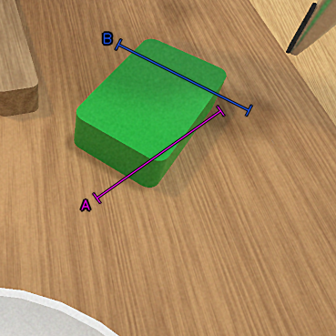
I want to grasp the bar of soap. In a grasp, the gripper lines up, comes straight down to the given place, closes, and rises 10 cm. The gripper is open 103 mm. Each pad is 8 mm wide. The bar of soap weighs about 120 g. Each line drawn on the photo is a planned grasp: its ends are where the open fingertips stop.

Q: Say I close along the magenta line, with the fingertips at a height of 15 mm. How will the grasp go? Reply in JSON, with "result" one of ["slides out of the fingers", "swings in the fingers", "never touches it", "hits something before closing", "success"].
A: {"result": "slides out of the fingers"}
